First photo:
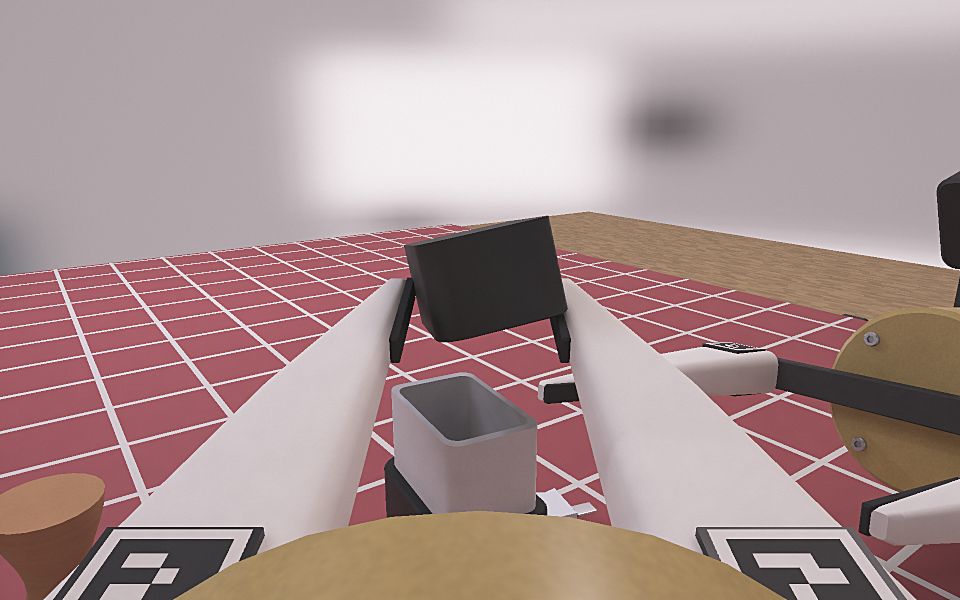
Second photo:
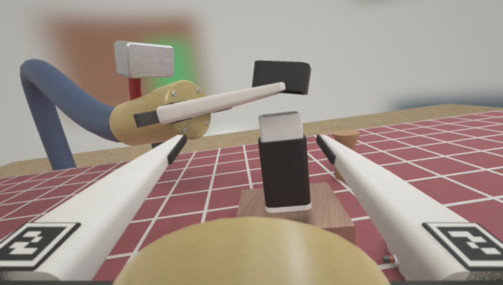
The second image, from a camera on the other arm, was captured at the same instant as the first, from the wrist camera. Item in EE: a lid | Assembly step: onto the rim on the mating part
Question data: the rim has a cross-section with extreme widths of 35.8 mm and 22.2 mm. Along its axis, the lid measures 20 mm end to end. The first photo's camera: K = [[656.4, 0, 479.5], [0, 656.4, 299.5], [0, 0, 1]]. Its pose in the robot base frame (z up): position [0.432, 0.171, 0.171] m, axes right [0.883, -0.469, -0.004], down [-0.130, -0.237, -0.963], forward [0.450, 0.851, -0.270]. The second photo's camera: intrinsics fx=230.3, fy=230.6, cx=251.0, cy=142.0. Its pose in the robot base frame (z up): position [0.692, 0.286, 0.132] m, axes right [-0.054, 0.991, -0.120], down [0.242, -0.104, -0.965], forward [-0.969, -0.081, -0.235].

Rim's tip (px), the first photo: (460, 404)
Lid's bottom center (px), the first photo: (488, 317)
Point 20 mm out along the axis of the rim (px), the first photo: (459, 322)
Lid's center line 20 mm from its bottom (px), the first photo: (469, 232)
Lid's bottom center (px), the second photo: (279, 91)
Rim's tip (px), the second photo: (279, 114)
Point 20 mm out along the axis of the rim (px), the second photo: (276, 90)
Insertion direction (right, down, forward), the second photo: [0.12, 0.96, 0.23]
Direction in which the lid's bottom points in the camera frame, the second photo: [-0.11, 0.99, 0.13]
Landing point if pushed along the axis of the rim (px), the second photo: (282, 115)
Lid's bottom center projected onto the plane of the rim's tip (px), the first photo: (488, 394)
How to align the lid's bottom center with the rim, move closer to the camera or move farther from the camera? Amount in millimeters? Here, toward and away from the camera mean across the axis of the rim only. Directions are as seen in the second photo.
Farther, 8.5 mm
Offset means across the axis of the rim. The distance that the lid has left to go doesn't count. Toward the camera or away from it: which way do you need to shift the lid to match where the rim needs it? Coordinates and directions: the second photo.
Away
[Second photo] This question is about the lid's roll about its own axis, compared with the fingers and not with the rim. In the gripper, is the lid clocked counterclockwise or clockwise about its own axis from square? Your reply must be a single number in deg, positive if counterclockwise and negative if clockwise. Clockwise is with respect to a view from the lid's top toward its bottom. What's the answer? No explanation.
11
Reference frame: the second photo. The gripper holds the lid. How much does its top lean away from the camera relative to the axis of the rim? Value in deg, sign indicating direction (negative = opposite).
8
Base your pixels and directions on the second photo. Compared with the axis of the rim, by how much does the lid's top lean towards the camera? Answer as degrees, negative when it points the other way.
-8
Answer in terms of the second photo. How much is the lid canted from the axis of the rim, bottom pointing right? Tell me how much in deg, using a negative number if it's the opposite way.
-13
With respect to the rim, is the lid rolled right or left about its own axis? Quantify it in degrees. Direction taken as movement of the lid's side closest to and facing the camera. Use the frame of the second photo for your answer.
Left, 16°
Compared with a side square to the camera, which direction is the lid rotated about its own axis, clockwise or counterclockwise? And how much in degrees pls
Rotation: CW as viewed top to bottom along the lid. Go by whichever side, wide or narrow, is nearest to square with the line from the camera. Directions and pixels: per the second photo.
Clockwise, 13°
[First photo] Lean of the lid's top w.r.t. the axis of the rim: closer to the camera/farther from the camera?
Farther
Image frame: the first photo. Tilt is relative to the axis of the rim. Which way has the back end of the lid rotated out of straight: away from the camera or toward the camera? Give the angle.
Away from the camera, 9°
